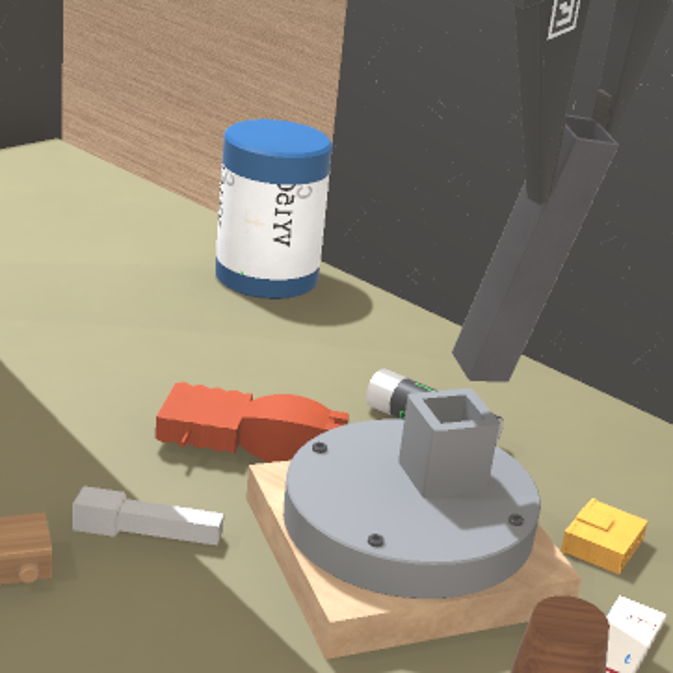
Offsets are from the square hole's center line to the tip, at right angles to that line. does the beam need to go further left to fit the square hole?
yes

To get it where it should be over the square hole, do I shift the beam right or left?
left

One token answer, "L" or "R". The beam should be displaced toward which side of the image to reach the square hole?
L

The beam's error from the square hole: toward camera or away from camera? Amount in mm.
Away from camera, 4.6 mm.

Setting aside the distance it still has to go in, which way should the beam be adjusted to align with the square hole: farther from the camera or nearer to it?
Nearer

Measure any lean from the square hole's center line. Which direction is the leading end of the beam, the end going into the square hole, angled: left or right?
left

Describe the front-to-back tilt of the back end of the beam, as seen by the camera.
Leaning toward the camera

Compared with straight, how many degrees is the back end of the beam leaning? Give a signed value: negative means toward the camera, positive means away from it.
-5°

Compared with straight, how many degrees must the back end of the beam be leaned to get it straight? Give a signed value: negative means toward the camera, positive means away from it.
+5°

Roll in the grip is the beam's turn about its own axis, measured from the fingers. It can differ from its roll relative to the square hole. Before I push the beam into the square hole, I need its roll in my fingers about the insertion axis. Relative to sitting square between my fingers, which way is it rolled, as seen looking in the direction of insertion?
Clockwise

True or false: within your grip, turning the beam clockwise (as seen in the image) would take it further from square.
True
